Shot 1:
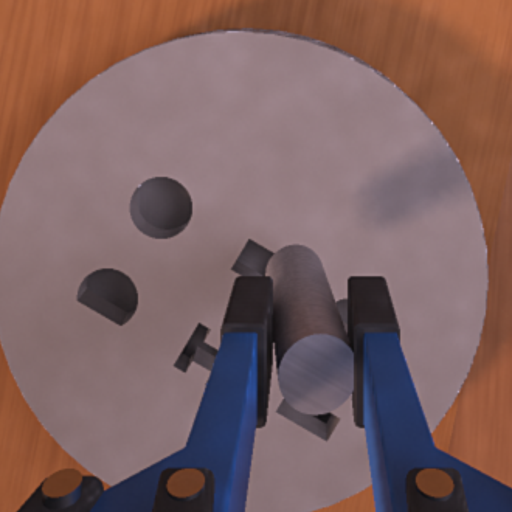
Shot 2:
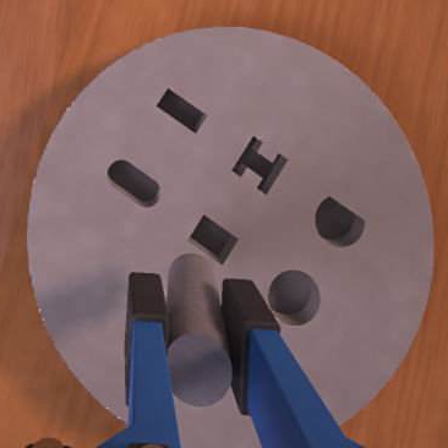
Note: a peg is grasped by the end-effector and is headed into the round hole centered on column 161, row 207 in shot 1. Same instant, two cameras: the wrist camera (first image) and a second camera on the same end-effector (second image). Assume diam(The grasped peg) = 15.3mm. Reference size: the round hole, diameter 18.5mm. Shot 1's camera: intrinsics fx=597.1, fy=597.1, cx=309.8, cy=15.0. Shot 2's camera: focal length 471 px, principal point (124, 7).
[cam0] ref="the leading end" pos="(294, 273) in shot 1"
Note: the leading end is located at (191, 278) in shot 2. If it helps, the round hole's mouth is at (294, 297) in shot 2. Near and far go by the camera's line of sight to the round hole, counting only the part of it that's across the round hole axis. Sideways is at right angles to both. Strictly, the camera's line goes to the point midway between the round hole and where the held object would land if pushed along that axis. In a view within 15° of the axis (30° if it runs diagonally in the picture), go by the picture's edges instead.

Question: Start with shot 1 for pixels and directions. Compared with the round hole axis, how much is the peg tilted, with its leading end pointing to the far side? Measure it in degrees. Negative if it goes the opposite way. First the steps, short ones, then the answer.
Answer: Leading end at (294, 273)
30 mm back along its center line: (308, 333)
If it were straight, that would be at (290, 337)
The difference has a component of 9.1 px to the near side
At about 4.63 px/mm, that's 9.1 / 4.63 = 2.0 mm
Its rear end leans asin(2.0 / 30) = 4° that way, so its leading end points to the far side
Final answer: +4

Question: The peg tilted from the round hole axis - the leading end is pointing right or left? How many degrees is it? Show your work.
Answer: Leading end at (294, 273)
30 mm back along its center line: (308, 333)
If it were straight, that would be at (290, 337)
The difference has a component of 15.4 px right
At about 4.67 px/mm, that's 15.4 / 4.67 = 3.3 mm
Its rear end leans asin(3.3 / 30) = 6° that way, so its leading end points left
Final answer: 6° left
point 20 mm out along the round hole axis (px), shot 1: (141, 234)
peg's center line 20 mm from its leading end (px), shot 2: (193, 311)
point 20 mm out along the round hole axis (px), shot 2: (318, 328)
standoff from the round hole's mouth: 17.7 mm
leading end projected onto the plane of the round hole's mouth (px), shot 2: (184, 256)
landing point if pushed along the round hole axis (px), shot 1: (296, 245)

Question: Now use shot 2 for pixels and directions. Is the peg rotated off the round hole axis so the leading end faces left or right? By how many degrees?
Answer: 7° right

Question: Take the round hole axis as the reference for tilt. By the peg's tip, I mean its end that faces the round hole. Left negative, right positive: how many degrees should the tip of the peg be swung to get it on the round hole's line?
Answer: -7°
